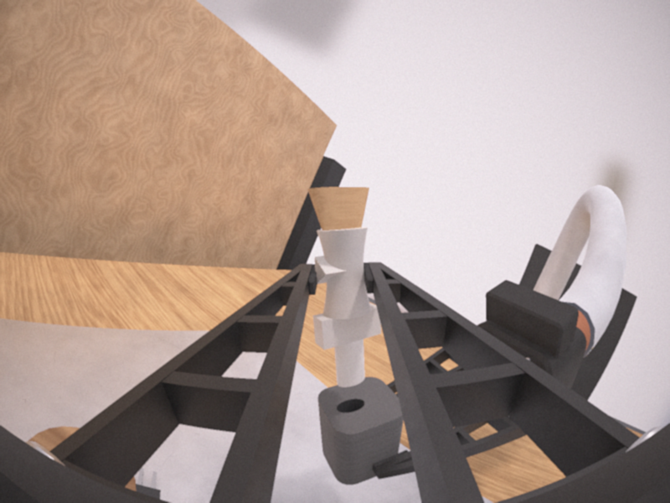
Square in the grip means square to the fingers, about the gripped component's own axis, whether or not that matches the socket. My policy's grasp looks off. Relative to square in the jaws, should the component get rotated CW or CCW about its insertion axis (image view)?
CW

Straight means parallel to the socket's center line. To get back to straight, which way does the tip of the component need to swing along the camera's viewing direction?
Away from the camera

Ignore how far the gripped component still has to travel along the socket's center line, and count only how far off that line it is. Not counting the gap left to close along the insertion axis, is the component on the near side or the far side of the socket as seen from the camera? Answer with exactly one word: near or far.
near

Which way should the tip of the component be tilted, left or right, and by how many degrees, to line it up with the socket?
Left, 2 degrees

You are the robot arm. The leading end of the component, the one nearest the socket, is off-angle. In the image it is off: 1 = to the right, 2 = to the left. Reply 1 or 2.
1

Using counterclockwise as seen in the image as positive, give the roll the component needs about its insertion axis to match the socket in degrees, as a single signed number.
-6

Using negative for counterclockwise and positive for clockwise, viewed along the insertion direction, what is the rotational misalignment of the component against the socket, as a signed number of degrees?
-6°

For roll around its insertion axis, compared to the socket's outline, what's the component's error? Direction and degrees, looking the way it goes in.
Counterclockwise 6°
